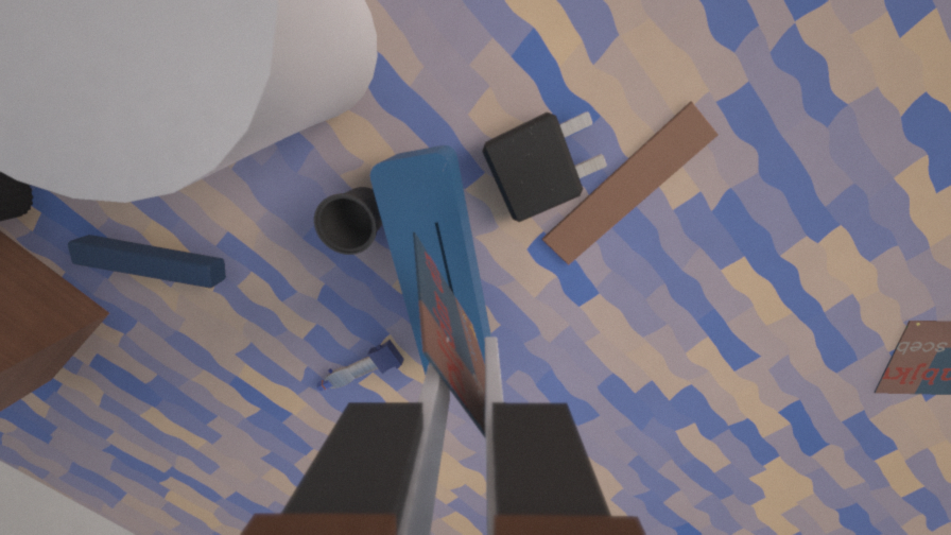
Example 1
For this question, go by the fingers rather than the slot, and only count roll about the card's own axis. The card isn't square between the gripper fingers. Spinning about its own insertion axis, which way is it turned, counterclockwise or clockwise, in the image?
counterclockwise
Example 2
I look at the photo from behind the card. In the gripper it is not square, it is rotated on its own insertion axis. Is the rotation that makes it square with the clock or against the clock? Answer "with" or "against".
with
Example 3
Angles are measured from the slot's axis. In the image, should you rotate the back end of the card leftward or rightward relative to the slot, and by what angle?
Leftward, 12.4°
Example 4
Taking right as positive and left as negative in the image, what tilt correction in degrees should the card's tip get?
12.4°
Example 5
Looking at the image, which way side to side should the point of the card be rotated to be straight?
Right
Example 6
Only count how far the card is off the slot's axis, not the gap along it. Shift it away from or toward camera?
Away
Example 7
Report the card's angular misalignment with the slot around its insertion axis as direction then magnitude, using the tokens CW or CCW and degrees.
CCW 16.8
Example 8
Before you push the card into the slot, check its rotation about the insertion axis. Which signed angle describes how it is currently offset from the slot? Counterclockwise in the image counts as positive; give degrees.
+16.8°
